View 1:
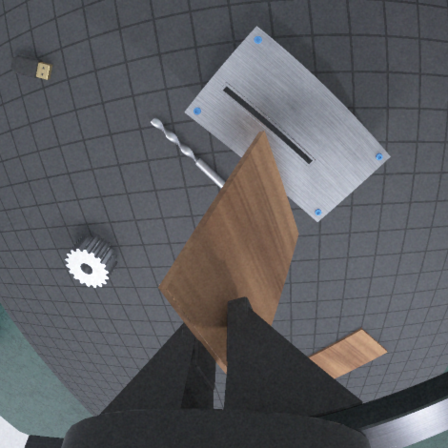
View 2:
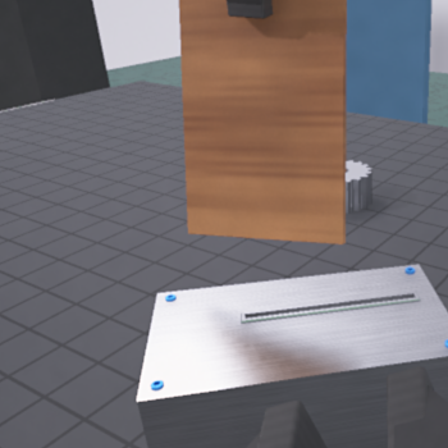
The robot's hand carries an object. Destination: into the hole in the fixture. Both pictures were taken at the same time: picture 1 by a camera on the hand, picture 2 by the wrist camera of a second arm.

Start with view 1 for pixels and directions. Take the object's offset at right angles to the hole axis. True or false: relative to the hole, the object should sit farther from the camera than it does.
False
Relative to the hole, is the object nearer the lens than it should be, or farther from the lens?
Farther
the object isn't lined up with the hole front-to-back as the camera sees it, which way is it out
back, away from the camera
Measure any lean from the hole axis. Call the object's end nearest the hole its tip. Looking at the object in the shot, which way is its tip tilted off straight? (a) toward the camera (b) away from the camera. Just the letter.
a
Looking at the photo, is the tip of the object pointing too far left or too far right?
It's pointing too far right.
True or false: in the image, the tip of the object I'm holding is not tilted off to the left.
True
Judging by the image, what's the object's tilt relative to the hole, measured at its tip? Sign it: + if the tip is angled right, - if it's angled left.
15°
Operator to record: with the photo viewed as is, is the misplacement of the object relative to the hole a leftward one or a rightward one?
Rightward
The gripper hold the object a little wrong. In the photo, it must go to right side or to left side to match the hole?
Left side
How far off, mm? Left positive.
-3.3 mm
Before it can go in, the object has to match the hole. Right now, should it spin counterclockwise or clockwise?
counterclockwise
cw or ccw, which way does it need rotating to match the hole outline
ccw
